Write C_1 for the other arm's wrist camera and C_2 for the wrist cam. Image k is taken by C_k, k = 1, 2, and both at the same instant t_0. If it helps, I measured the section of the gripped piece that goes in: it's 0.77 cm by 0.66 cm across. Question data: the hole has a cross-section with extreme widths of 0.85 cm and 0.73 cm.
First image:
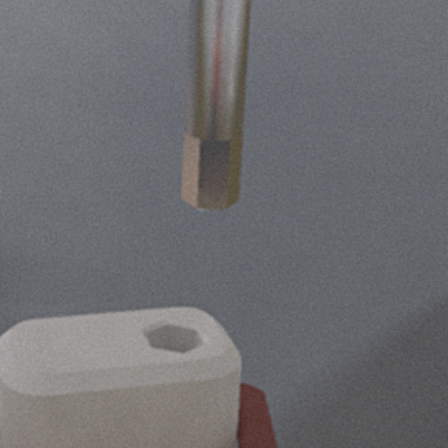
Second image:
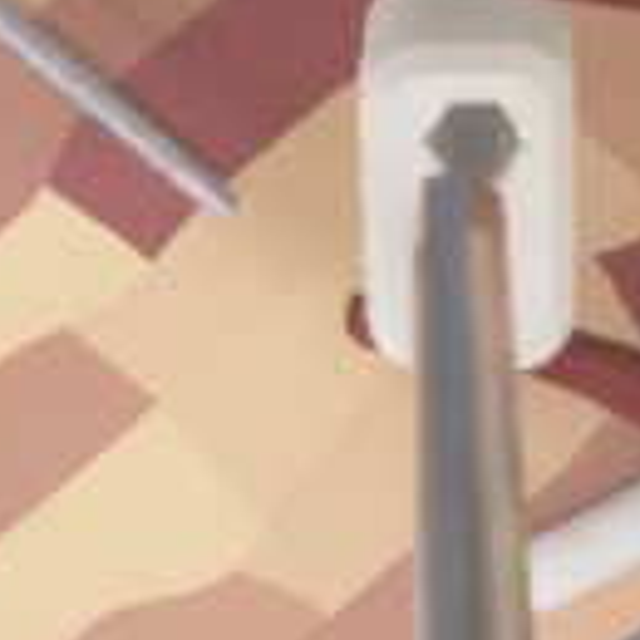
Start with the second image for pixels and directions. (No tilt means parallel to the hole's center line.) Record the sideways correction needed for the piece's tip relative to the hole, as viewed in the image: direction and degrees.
Right, 2°

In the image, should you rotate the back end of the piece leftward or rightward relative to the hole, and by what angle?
Leftward, 2°

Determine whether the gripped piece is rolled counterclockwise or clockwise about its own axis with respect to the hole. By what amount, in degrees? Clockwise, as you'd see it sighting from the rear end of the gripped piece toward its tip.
counterclockwise, 16°

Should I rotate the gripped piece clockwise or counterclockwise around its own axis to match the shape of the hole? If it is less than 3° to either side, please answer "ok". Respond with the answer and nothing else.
clockwise

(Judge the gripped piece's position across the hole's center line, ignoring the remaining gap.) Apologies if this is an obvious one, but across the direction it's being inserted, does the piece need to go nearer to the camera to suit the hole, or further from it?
further
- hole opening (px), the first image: (174, 335)
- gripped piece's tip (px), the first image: (210, 202)
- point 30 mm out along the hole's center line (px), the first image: (181, 125)
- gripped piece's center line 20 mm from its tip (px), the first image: (217, 56)
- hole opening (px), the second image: (474, 143)
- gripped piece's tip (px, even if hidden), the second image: (457, 204)
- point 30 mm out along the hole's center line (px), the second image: (473, 328)
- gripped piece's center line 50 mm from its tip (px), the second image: (472, 583)
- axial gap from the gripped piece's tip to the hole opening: 18.8 mm
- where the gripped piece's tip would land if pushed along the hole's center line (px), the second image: (459, 94)
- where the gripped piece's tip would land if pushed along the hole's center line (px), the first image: (204, 328)
